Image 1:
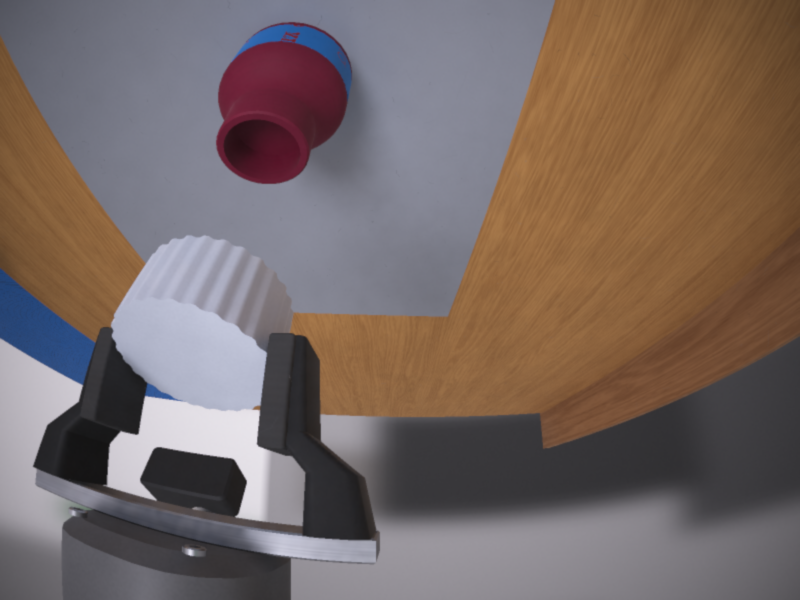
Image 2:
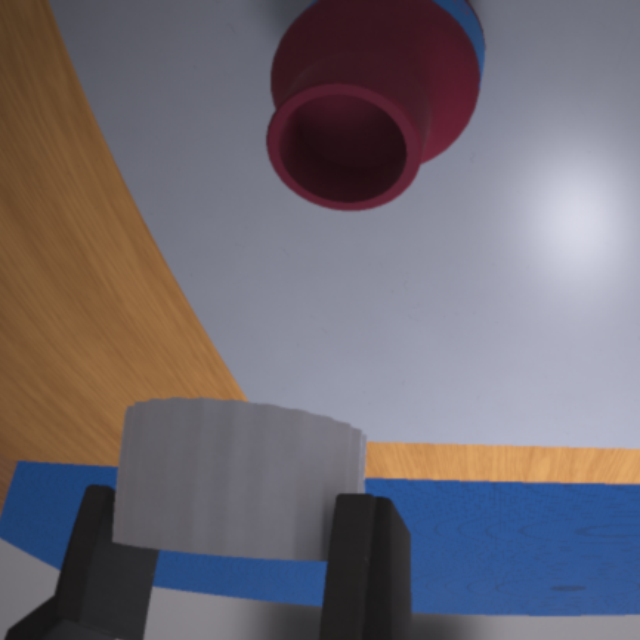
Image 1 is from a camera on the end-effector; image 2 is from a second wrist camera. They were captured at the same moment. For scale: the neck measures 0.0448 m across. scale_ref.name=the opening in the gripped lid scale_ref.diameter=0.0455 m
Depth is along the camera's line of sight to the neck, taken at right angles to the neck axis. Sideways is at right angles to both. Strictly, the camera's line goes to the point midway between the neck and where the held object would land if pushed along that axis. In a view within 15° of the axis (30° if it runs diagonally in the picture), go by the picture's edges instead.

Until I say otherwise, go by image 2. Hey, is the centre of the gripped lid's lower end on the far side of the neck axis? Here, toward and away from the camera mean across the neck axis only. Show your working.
Image 2: leading end at [245, 429], neck at [341, 151]
Image 1: leading end at [216, 301], neck at [261, 151]
Let g be the gap along the axis, d the offset away from image 2's camera, and s the offset to the right in image 2
s ≈ 0.2 mm
In image 2 it looks 56.3 mm out along the axis: 0.58 g + 0.81 d = 56.3
In image 1 it looks 47.7 mm out along the axis: 0.68 g - 0.73 d - 0.02 s = 47.7
Solving: g = 81.9 mm, d = 10.9 mm
=> Yes
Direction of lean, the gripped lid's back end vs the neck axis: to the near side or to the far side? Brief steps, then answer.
If it were straight, the gripped lid would be seen about 64° from end-on
It's seen about 80° from end-on
Its back end leans 80 - 64 = 16° to the far side, so its leading end points to the near side
=> Far side
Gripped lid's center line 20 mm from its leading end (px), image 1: [195, 351]
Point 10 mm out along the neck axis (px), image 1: [256, 166]
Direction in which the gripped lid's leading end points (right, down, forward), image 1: [-0.02, -0.70, 0.72]
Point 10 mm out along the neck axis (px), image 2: [332, 172]
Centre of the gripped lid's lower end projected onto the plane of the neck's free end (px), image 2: [330, 179]
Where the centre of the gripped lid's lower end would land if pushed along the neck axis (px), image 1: [267, 134]
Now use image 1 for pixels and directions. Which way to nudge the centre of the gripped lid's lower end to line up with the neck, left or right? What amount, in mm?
Left, 0.2 mm
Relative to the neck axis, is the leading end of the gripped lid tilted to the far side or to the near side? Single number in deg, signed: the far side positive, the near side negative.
16
